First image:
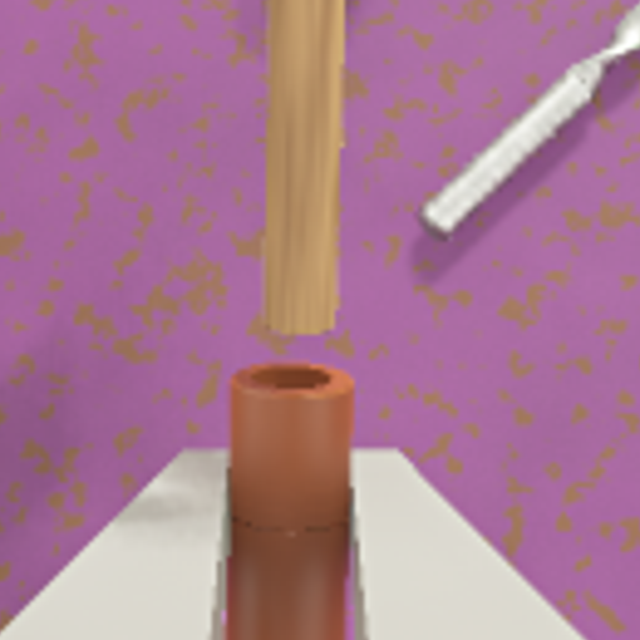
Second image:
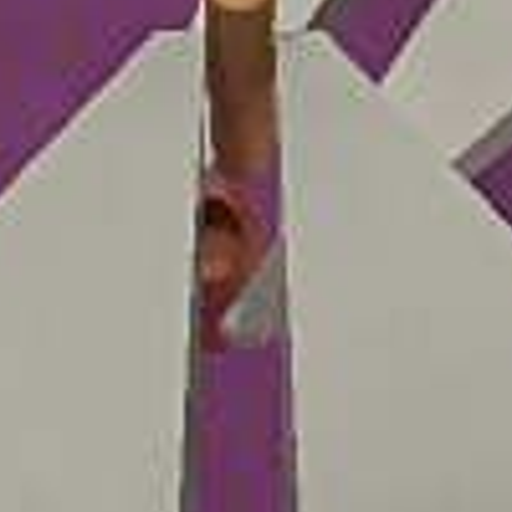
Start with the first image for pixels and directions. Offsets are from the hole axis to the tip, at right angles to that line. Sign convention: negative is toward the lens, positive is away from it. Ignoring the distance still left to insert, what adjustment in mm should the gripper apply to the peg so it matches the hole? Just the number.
8
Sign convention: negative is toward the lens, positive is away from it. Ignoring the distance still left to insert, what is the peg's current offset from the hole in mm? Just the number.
-8
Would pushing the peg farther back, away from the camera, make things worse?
No
